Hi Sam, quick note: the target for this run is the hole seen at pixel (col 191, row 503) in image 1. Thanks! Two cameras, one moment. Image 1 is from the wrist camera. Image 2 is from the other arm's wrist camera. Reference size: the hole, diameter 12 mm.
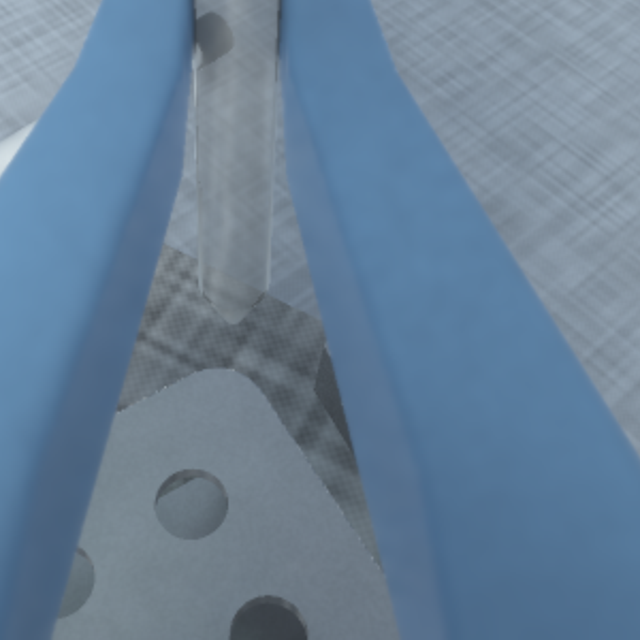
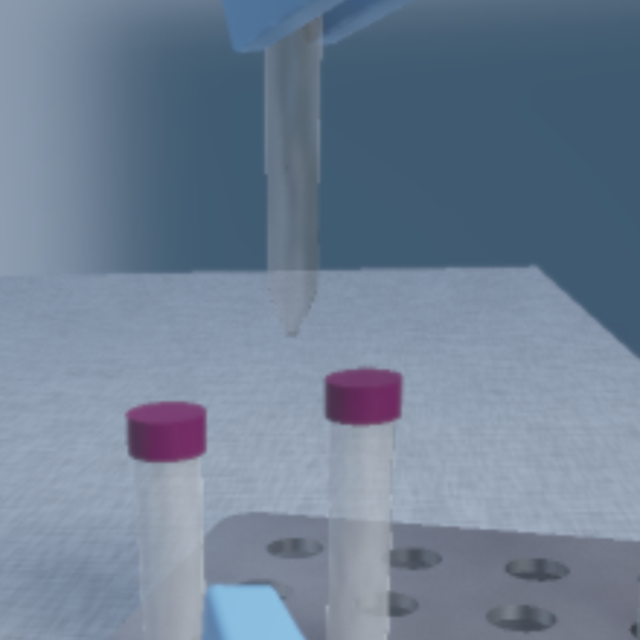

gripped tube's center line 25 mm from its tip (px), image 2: (292, 205)
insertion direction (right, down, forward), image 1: [-0.02, 0.73, 0.68]
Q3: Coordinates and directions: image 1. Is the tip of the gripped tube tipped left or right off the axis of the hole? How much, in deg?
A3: 0°
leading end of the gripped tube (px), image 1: (233, 316)
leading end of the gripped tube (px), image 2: (292, 334)
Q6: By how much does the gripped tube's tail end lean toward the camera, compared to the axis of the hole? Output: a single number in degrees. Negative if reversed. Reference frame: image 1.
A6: 0
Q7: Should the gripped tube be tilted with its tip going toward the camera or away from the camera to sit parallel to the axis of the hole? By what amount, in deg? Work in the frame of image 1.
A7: 0°
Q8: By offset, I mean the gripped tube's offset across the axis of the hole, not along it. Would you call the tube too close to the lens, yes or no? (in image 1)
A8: No
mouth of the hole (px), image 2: (294, 548)
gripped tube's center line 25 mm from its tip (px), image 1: (234, 209)
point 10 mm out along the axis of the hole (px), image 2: (294, 503)
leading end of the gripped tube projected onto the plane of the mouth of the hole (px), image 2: (292, 532)
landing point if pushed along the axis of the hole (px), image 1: (231, 460)
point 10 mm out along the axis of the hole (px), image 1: (190, 473)
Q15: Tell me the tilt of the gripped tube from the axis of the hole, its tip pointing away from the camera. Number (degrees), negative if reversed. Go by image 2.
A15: 0
